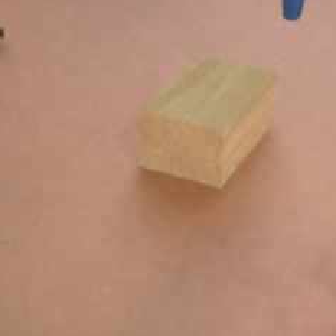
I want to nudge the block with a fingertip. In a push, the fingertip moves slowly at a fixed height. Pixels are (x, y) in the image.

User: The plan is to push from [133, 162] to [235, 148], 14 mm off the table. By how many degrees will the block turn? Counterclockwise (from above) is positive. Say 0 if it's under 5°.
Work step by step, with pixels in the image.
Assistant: In the image, it goes mostly right.
The center of mass is at [209, 117].
The push's line passes below the center of mass.
Pushing right, below the center of mass, turns it counterclockwise.
Answer: 28
